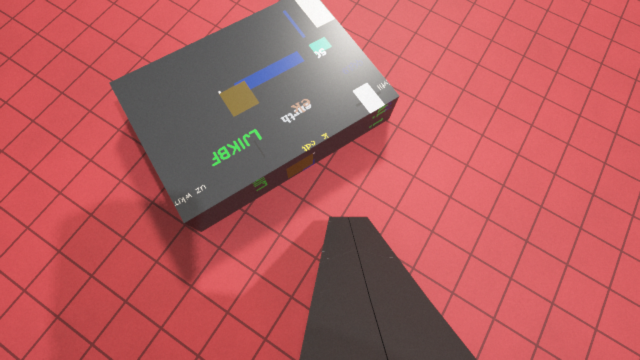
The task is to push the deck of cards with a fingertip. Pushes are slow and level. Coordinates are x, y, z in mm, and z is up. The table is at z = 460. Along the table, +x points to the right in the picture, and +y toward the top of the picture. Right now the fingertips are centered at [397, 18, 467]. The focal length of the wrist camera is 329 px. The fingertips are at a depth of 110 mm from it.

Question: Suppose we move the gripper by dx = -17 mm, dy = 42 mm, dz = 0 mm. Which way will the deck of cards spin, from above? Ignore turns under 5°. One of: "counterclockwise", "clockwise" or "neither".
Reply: counterclockwise
